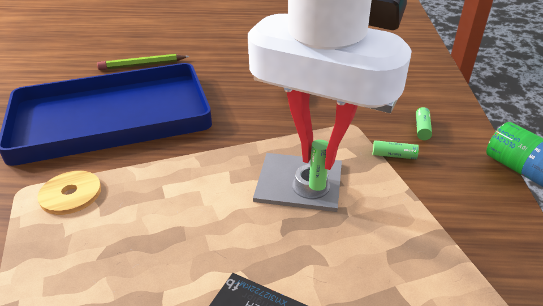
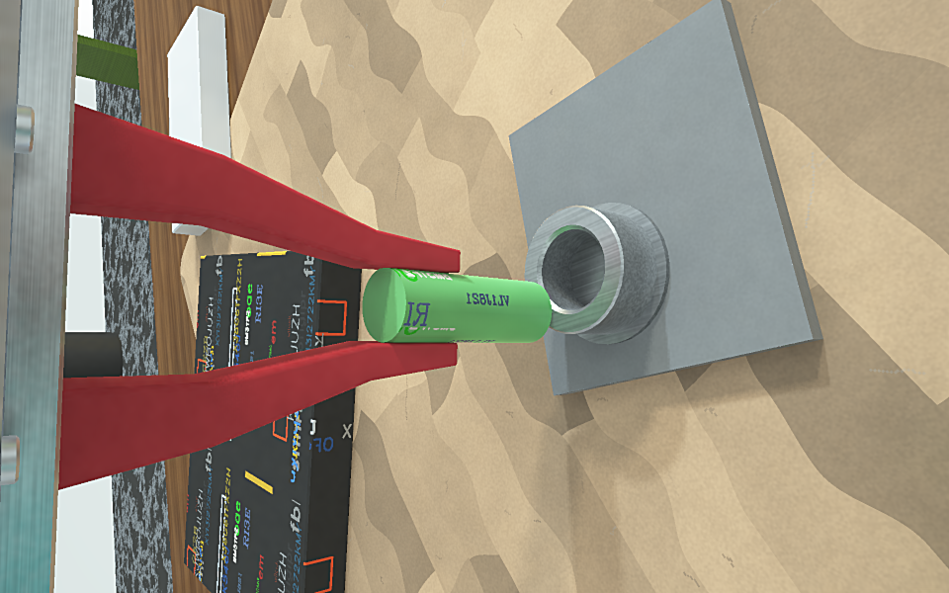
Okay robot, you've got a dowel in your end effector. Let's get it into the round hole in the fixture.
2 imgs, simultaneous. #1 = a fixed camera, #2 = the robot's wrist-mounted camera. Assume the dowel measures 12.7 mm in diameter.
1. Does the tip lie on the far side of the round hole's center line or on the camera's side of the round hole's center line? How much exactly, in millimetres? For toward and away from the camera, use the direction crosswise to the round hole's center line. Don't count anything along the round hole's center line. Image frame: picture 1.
Camera's side, 12.6 mm
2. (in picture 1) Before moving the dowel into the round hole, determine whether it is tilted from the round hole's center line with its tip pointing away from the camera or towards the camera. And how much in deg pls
Towards, 3°
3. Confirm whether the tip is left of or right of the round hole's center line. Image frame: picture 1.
Right
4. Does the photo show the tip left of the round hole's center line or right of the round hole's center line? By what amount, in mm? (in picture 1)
Right, 4.8 mm
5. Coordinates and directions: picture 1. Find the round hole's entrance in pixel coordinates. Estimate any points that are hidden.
(311, 174)
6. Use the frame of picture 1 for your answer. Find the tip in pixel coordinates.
(317, 185)
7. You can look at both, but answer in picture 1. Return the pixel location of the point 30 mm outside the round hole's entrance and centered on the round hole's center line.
(313, 142)
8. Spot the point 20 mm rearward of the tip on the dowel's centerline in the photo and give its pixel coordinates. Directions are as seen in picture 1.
(319, 163)
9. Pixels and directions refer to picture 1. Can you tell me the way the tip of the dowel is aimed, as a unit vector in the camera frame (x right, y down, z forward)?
[-0.01, 0.82, 0.58]
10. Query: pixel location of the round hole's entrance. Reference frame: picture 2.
(569, 269)
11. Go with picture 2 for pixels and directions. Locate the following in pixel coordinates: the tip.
(528, 312)
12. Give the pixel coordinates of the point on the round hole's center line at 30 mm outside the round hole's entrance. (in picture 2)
(449, 256)
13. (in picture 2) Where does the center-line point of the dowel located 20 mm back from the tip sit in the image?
(456, 308)
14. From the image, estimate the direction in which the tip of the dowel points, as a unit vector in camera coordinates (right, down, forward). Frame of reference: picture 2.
[0.73, 0.05, 0.68]
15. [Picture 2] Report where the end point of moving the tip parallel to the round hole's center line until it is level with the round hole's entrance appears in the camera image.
(529, 312)
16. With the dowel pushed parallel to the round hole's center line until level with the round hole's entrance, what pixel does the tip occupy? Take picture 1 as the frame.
(317, 185)
